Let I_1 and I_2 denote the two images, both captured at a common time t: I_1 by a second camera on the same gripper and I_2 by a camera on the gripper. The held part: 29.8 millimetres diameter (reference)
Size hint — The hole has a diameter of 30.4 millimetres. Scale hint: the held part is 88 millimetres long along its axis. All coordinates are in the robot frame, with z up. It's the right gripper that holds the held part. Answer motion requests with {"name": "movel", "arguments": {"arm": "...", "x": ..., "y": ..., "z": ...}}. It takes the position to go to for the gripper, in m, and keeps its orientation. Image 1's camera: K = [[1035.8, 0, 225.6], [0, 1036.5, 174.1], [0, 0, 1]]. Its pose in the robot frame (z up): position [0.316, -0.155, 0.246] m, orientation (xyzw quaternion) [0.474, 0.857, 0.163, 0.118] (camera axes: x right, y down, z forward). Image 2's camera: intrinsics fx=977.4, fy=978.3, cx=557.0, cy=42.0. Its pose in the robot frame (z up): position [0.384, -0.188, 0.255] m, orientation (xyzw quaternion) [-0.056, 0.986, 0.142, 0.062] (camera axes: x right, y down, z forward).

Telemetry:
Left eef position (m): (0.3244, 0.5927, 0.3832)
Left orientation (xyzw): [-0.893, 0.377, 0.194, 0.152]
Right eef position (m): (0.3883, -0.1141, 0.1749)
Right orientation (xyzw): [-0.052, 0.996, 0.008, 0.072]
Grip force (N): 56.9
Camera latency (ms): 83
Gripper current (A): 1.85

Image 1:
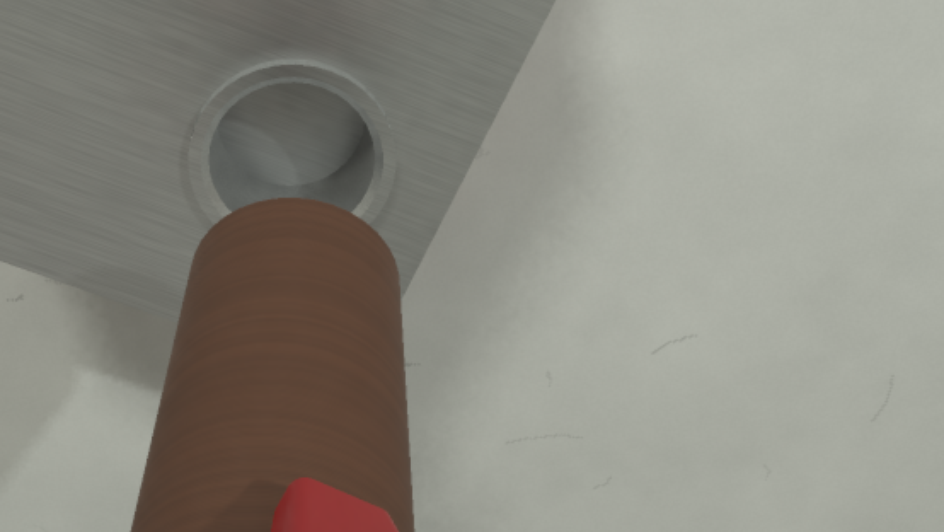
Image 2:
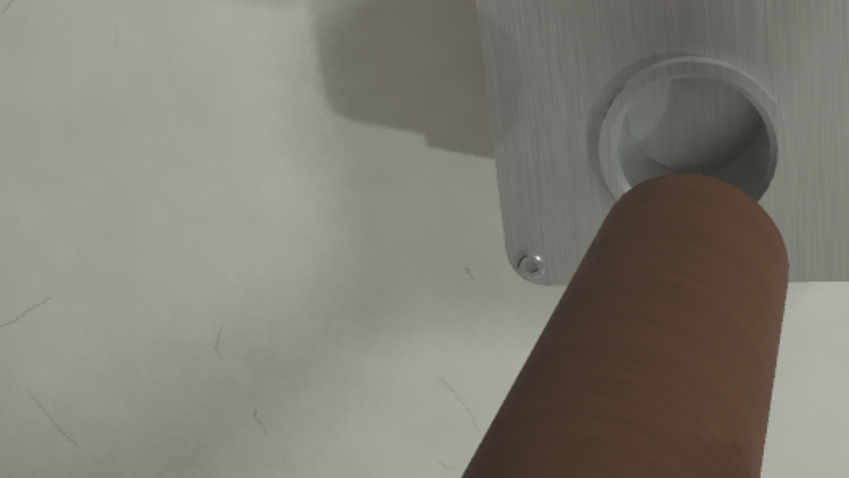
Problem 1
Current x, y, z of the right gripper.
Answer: (0.3883, -0.1141, 0.1749)
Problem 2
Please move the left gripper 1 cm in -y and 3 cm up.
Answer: {"name": "movel", "arguments": {"arm": "left", "x": 0.3244, "y": 0.5827, "z": 0.4132}}
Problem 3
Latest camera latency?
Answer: 83 ms
